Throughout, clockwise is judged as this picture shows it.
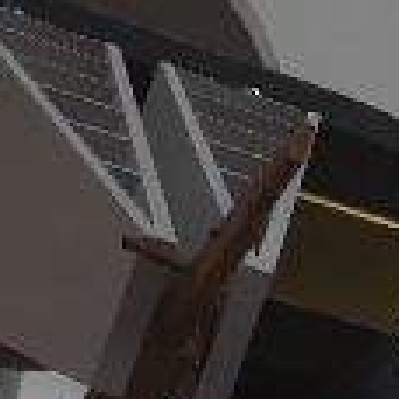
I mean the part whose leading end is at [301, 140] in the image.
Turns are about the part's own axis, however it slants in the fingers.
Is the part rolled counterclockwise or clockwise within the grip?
Clockwise
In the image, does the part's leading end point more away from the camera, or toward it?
Toward
